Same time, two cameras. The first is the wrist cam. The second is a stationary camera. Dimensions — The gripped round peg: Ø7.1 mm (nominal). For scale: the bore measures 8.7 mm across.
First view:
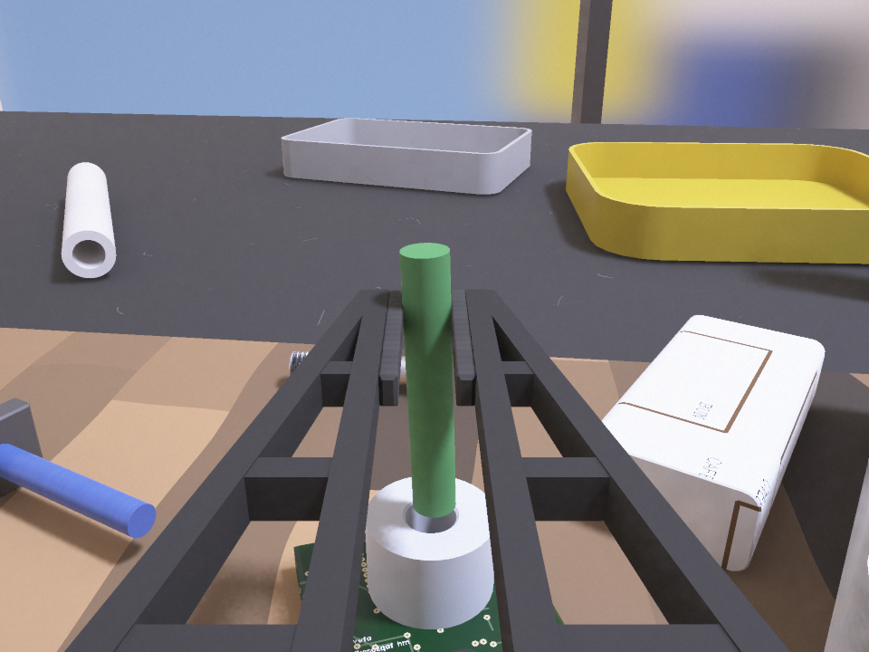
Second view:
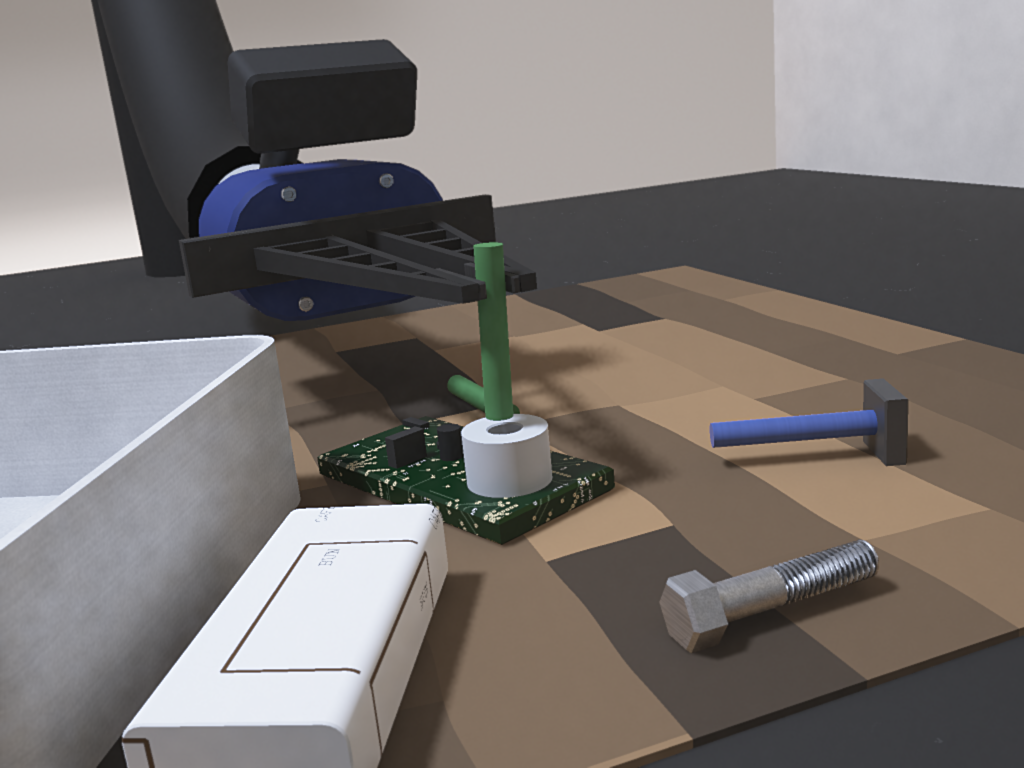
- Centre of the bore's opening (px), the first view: (430, 514)
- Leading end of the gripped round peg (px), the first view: (434, 503)
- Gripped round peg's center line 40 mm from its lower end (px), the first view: (425, 275)
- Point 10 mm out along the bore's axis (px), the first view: (430, 464)
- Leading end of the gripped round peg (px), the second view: (499, 416)
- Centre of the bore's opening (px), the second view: (504, 428)
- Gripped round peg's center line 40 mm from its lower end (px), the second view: (489, 259)
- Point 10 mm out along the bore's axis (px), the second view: (500, 390)
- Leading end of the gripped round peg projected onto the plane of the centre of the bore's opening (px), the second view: (500, 427)
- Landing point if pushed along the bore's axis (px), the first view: (434, 518)

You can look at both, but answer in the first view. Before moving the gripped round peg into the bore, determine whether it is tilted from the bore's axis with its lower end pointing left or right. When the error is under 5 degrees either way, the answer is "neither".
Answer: neither

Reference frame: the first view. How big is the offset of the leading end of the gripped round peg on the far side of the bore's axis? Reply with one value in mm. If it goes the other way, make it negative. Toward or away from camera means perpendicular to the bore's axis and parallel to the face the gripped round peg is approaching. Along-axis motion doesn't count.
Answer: -1
